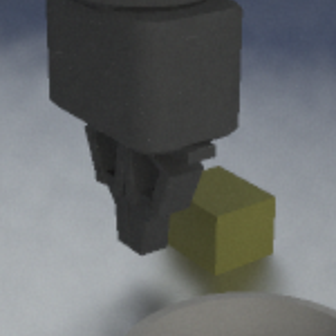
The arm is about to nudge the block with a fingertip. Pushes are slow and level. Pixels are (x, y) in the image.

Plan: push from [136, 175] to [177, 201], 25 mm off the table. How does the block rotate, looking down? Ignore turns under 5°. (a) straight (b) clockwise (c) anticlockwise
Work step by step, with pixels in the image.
In the image, it goes mostly right.
The center of mass is at [217, 218]. Projected to the push's height, it's at [217, 201].
The push's line passes below the center of mass.
Pushing right, below the center of mass, turns it counterclockwise.
Answer: c
